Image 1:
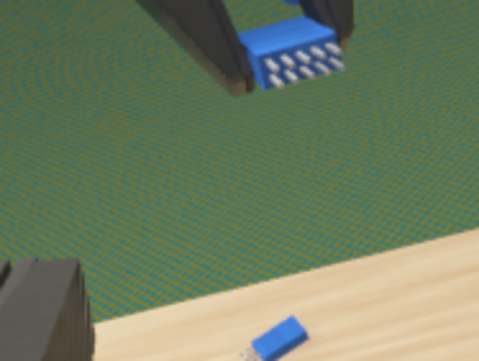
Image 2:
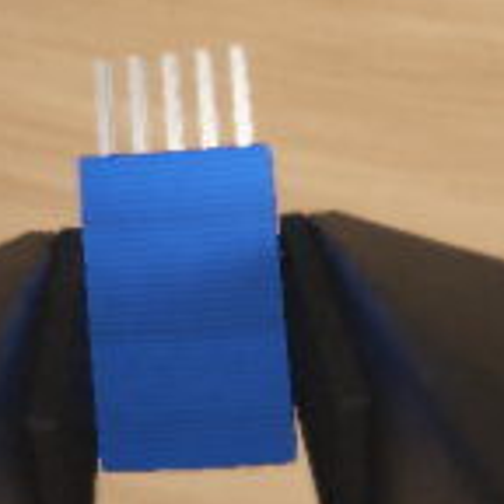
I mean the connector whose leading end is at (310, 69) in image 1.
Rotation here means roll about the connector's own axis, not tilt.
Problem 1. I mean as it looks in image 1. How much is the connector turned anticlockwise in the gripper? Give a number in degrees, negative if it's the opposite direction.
-7

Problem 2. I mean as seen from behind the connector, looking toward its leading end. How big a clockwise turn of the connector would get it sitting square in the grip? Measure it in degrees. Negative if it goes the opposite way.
7

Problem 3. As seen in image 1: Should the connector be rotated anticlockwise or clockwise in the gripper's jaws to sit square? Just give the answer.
anticlockwise
